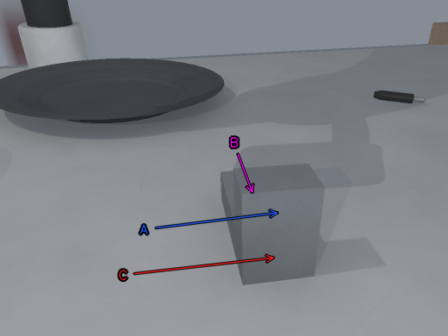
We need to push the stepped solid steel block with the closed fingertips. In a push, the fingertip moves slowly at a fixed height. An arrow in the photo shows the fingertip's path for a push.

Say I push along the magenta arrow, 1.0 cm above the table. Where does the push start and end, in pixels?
From [237, 153] to [252, 192]

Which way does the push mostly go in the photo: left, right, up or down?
down

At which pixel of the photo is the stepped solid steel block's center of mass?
[266, 215]

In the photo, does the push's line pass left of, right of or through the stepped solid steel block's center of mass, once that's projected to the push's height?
Through it

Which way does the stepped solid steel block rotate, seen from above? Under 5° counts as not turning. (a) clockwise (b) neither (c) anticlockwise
b
